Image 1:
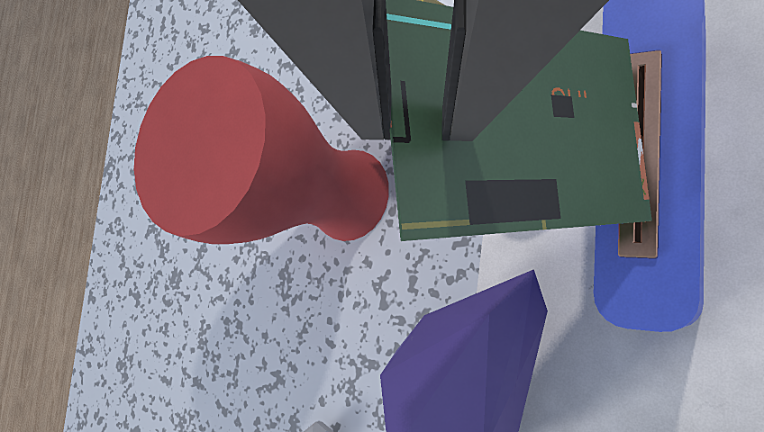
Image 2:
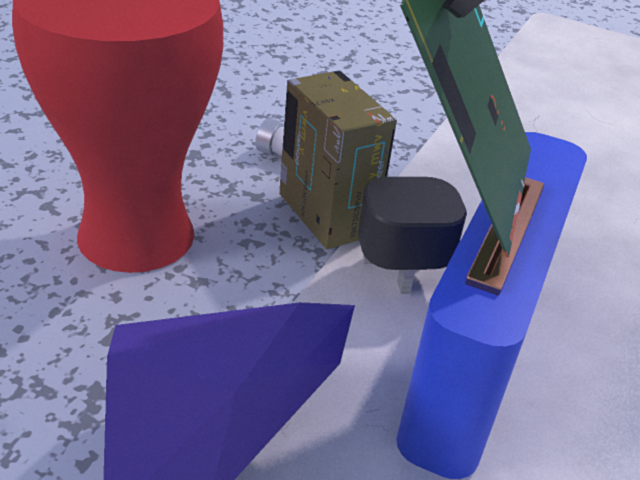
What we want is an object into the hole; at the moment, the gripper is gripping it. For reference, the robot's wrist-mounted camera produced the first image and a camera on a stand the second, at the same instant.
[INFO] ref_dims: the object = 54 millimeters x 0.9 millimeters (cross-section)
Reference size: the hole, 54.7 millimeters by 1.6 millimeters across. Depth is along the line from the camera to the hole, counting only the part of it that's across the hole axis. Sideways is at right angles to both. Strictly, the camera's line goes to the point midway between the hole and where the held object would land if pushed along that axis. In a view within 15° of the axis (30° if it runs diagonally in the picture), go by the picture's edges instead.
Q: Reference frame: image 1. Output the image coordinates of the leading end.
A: [639, 129]

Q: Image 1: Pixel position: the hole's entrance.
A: [639, 151]

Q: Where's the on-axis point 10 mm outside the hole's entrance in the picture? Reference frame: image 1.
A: [635, 143]

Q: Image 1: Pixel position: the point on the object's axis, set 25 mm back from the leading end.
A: [581, 126]

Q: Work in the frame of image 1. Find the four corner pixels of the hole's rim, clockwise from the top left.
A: [638, 68], [644, 67], [640, 239], [634, 239]

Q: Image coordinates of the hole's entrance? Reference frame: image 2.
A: [509, 225]

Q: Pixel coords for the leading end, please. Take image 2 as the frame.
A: [519, 200]

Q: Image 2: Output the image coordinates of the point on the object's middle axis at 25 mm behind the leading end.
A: [496, 138]

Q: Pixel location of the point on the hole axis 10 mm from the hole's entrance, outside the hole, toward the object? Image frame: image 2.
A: [516, 200]

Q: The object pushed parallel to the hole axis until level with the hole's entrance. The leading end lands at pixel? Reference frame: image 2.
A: [514, 218]

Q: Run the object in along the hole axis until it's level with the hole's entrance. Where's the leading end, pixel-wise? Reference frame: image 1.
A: [641, 136]

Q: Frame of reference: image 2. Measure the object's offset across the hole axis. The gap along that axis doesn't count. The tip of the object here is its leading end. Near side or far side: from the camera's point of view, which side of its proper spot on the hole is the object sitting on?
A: Far side

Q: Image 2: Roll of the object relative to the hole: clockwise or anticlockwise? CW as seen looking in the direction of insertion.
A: anticlockwise

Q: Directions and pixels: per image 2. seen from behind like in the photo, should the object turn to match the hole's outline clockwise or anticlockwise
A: clockwise

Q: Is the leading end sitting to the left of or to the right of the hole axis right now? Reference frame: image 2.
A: right

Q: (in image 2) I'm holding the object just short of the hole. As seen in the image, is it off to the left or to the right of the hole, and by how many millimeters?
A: To the right, 0.8 mm

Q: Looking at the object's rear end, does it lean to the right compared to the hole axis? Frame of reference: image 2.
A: no

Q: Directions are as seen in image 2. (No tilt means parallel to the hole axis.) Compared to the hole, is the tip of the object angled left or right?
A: Right.
